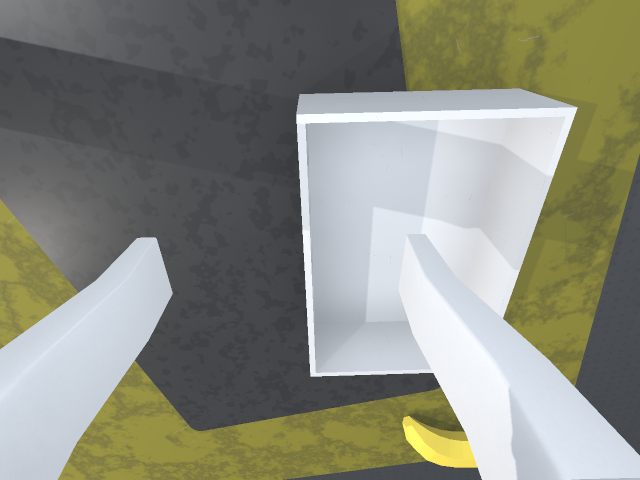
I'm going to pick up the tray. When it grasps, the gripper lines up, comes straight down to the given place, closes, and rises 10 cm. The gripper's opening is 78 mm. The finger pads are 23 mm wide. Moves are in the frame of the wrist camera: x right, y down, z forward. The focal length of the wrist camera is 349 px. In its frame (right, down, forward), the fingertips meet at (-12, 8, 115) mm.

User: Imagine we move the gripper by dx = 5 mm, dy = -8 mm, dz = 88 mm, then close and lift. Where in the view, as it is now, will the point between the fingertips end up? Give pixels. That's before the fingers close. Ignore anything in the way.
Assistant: (307, 240)

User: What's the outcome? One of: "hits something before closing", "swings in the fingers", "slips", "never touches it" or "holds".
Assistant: holds

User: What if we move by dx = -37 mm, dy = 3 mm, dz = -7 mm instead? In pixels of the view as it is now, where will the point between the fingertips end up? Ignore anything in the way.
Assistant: (162, 275)

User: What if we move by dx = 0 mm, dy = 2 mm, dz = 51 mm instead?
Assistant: (295, 261)

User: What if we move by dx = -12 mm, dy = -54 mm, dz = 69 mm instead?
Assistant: (274, 154)

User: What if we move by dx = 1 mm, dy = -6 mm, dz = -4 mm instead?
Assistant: (286, 247)
